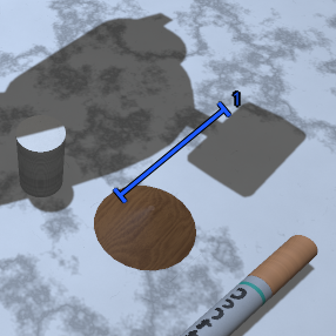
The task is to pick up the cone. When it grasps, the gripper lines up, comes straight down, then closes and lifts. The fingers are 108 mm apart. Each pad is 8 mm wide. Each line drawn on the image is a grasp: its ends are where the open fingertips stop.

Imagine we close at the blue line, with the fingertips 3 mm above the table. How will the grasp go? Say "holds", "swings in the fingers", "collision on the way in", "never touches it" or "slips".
collision on the way in
